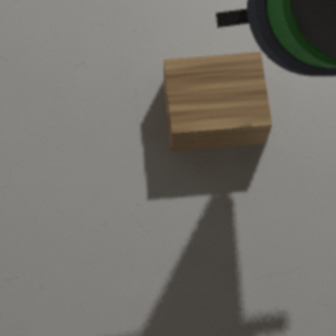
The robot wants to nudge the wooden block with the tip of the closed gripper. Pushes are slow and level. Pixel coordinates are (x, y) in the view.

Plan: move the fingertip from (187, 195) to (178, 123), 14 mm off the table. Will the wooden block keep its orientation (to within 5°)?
No

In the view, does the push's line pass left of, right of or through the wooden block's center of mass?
Left of it

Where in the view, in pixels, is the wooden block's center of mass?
(215, 101)
